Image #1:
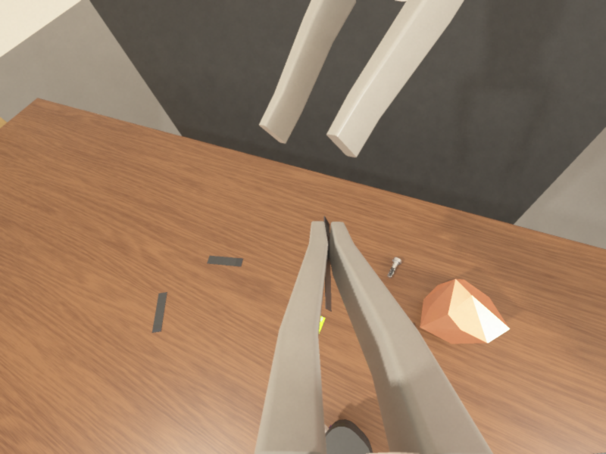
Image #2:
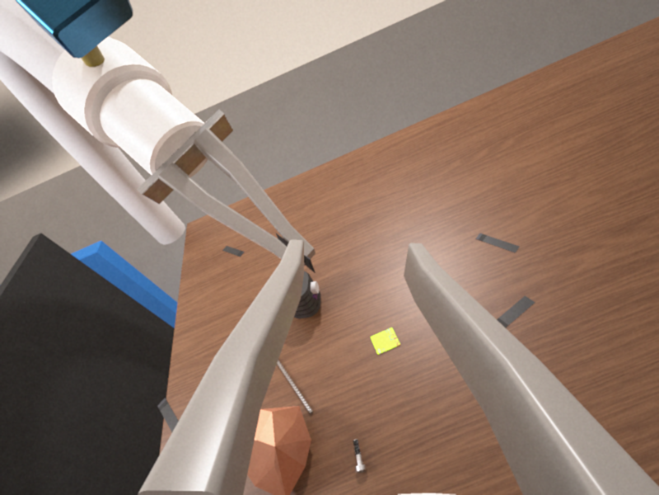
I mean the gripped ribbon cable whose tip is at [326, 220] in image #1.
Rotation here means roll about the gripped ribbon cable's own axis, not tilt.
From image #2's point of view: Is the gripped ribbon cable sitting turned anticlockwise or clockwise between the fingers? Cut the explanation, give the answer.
Clockwise

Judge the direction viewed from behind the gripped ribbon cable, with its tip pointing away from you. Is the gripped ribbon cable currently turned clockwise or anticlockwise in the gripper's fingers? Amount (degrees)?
Anticlockwise, 20°

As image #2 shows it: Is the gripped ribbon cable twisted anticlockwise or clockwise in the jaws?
Clockwise
